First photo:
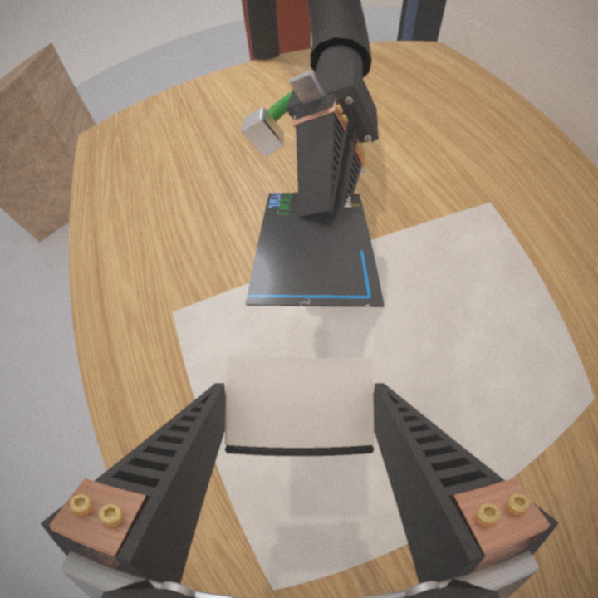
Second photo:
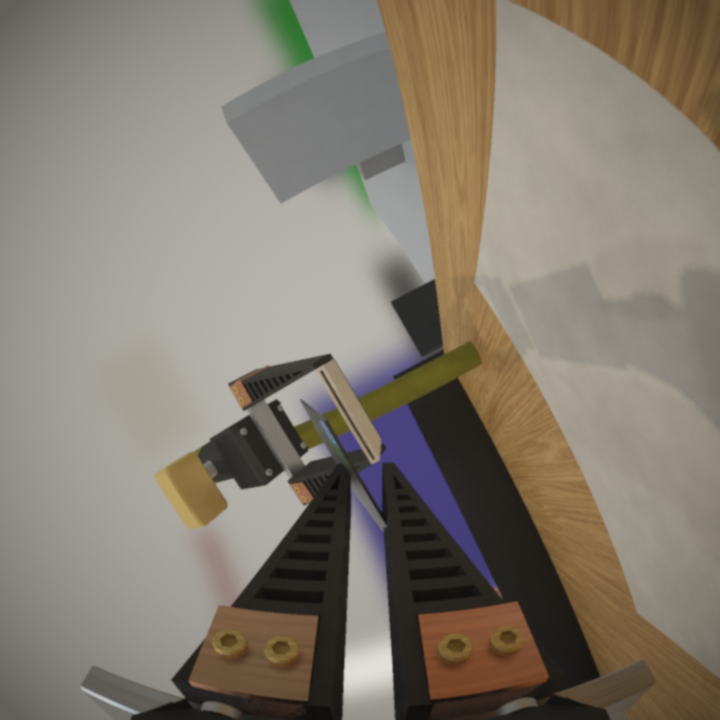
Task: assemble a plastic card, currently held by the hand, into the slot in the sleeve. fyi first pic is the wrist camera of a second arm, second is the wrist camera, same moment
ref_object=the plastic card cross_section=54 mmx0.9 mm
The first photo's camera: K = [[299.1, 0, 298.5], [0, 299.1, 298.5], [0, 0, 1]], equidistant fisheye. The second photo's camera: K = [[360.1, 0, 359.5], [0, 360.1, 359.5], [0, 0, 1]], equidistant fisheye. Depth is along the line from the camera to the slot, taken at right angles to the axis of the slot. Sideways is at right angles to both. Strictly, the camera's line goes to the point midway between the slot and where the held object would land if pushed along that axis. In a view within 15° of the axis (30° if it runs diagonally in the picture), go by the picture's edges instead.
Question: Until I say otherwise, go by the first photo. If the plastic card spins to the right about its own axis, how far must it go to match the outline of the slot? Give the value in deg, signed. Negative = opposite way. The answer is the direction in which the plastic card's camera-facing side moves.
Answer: +2

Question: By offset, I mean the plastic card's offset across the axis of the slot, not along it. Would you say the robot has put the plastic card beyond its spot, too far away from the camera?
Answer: No

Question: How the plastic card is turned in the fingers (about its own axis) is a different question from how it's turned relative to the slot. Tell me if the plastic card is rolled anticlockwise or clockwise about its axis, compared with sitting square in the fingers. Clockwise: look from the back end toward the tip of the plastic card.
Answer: Anticlockwise

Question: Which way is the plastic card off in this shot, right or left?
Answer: It's off to the right.

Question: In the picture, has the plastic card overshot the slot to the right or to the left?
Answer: It has overshot to the right.

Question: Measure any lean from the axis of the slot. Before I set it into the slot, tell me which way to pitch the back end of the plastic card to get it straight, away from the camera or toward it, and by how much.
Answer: Toward the camera by 20°

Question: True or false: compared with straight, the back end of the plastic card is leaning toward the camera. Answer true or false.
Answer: false
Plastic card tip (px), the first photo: (315, 306)
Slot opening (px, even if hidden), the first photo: (299, 358)
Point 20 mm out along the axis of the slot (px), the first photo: (299, 311)
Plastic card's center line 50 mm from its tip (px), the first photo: (314, 228)
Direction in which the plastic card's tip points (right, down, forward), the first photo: [-0.03, 0.76, -0.65]
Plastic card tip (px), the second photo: (328, 447)
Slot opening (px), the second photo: (347, 416)
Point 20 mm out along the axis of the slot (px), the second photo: (343, 426)
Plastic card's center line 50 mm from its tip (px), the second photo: (349, 475)
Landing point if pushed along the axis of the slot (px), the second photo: (334, 436)
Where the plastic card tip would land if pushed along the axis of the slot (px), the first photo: (315, 353)
